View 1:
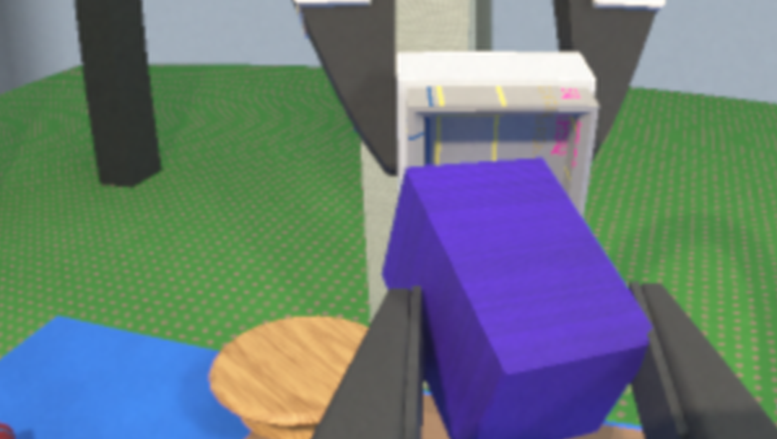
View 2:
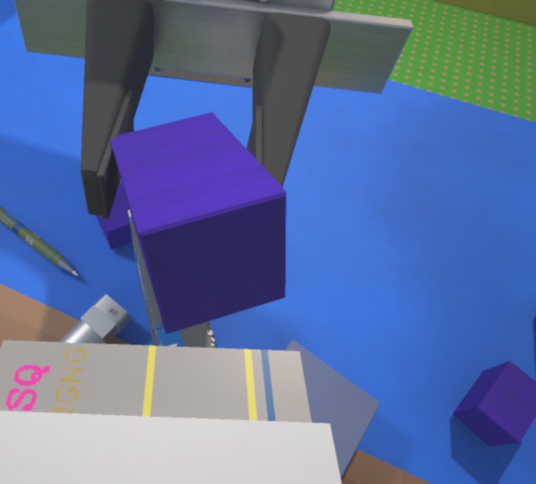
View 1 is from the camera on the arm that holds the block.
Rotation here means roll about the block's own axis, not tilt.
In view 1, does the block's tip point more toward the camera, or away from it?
away
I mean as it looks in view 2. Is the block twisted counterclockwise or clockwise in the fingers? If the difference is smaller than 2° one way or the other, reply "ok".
counterclockwise
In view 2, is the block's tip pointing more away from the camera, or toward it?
toward
